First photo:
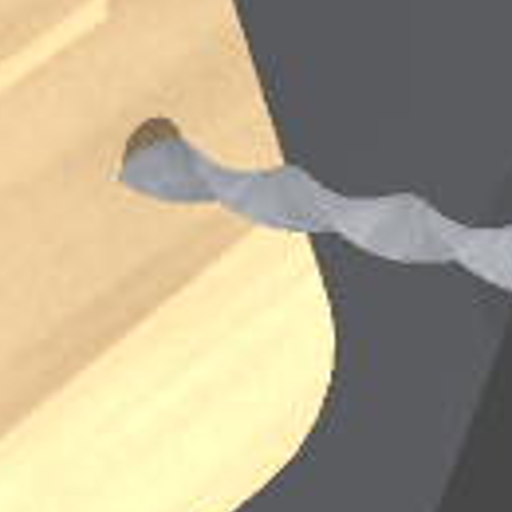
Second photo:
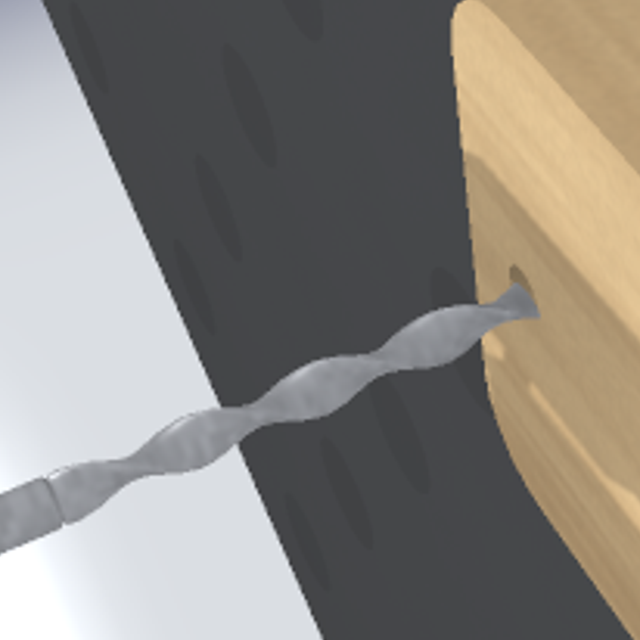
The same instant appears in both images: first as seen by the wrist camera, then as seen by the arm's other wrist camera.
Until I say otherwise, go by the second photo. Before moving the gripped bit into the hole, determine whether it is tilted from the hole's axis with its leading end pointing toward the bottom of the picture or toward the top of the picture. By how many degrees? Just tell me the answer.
0°

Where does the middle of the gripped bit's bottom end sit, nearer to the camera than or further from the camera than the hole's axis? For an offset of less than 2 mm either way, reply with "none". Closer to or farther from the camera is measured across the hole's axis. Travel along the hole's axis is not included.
none

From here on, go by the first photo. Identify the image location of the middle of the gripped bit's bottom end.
[143, 162]

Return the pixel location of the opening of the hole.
[152, 152]

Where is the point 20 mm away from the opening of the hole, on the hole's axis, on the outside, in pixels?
[411, 215]

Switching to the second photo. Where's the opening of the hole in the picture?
[523, 292]

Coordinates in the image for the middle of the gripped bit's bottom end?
[527, 299]

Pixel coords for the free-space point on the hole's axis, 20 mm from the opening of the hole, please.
[253, 406]

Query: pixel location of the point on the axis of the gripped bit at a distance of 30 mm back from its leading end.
[114, 475]

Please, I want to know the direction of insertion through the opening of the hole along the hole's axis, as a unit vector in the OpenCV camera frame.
[0.90, -0.35, 0.25]

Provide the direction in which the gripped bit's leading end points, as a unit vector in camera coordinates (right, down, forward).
[0.90, -0.35, 0.25]

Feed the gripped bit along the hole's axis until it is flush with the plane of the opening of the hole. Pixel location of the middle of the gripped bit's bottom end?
[529, 299]

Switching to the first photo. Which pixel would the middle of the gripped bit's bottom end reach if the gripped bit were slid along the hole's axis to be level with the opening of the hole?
[141, 161]

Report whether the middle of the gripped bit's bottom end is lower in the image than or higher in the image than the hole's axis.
lower
